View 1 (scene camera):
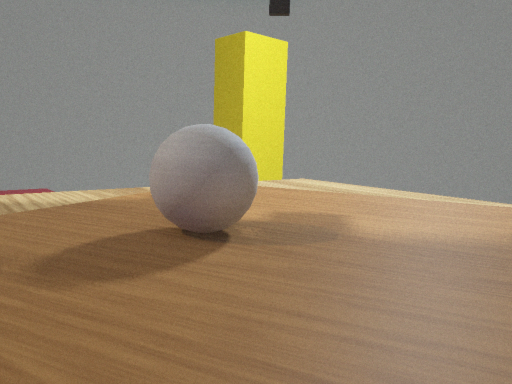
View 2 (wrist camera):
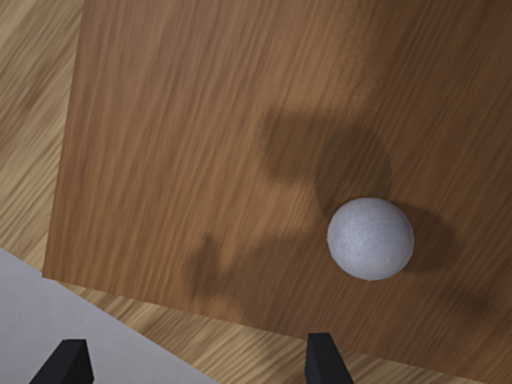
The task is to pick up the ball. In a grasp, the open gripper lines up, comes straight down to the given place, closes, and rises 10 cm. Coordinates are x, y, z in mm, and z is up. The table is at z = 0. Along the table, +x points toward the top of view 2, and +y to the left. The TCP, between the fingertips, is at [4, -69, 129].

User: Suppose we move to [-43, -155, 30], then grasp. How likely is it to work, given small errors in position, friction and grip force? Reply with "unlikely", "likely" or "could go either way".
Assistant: could go either way
